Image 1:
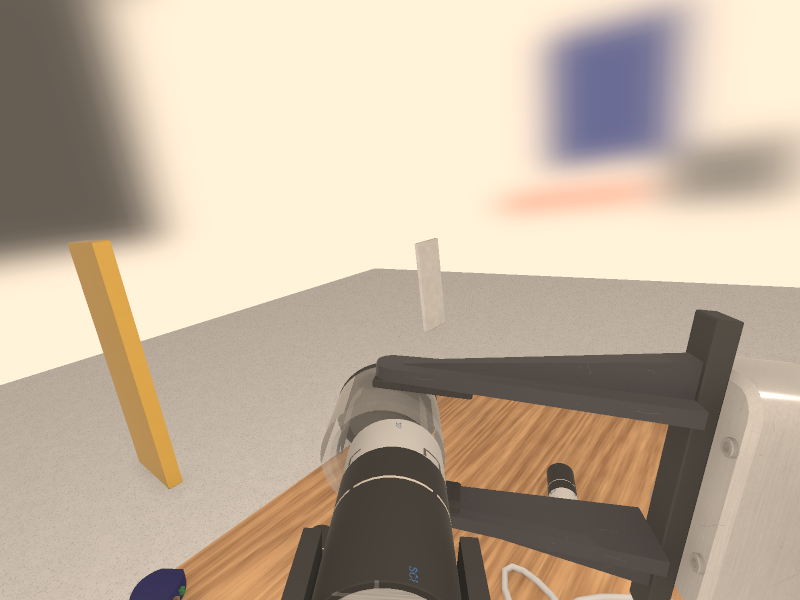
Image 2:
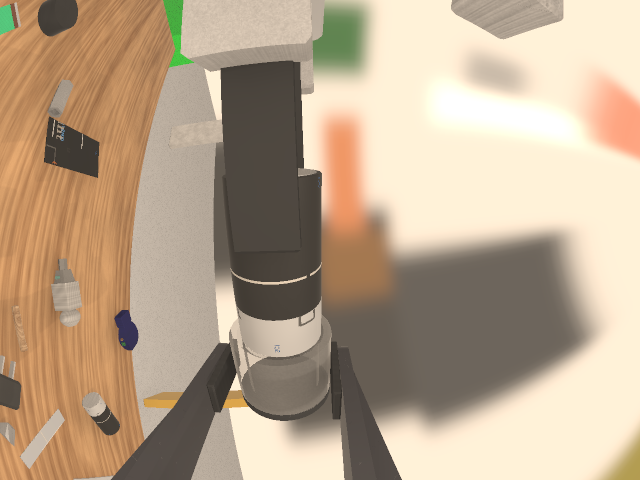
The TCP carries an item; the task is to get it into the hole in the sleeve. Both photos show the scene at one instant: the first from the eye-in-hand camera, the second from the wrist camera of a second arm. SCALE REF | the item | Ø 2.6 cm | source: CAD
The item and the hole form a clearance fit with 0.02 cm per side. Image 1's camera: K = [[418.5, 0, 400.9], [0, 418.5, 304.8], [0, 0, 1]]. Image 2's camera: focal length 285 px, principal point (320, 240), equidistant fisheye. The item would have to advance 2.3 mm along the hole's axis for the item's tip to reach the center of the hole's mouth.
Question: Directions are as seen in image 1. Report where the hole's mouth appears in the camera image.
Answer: (382, 458)

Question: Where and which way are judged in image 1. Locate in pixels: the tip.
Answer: (394, 461)

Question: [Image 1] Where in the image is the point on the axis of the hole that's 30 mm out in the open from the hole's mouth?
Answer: (373, 542)

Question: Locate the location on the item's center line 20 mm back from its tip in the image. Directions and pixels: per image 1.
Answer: (391, 513)

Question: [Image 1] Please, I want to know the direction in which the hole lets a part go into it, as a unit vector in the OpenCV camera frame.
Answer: [0.02, -0.23, 0.97]

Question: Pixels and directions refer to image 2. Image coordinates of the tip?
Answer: (281, 331)

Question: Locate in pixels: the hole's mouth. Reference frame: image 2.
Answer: (279, 330)

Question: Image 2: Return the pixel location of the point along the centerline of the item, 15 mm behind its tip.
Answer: (277, 291)

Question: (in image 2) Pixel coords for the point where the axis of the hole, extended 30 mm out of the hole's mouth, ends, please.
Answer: (273, 247)

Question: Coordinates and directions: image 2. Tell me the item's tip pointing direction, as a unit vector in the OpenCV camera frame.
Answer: [0.00, 0.94, 0.33]

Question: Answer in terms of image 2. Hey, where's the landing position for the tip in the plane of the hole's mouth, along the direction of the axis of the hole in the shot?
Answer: (281, 336)

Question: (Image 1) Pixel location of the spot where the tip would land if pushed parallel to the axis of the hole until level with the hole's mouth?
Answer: (395, 456)

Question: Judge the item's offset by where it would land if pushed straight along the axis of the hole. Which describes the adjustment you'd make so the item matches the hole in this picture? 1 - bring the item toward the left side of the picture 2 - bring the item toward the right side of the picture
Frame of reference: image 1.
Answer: 1

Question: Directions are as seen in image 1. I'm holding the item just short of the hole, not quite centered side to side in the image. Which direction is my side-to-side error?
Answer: Rightward.

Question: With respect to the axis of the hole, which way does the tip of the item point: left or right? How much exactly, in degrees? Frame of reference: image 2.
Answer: 0.1 deg left
